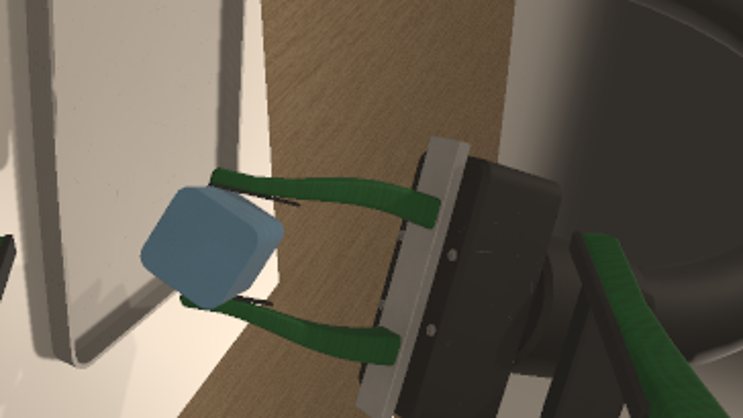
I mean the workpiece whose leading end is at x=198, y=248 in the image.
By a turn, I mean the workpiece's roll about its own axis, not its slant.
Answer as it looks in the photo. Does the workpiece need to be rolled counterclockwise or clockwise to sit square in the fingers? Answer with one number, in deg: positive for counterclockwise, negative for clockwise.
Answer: 18
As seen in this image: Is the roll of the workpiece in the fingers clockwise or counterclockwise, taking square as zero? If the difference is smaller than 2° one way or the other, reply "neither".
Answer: clockwise
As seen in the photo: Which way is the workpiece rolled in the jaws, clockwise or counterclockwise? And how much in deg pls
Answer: clockwise, 18°
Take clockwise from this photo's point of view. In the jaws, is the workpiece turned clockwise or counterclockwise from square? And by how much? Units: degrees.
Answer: clockwise, 18°
